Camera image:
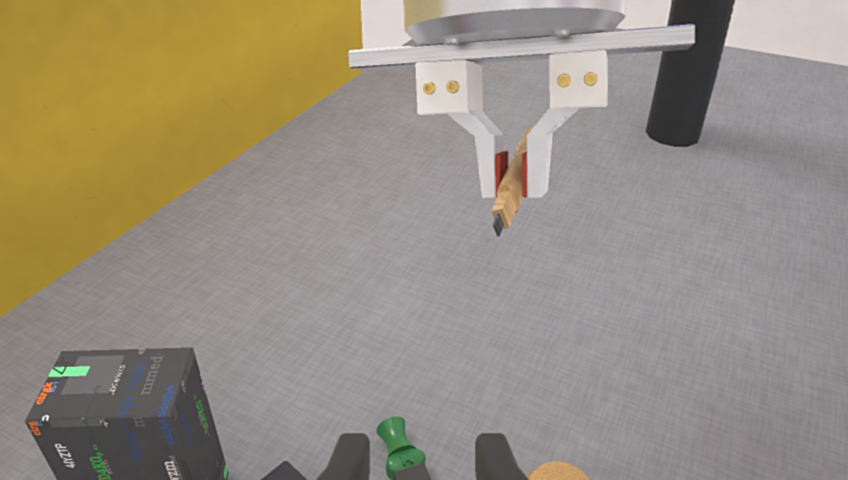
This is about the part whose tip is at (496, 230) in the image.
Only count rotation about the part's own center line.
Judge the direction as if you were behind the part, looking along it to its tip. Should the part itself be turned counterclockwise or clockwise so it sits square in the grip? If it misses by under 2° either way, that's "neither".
counterclockwise
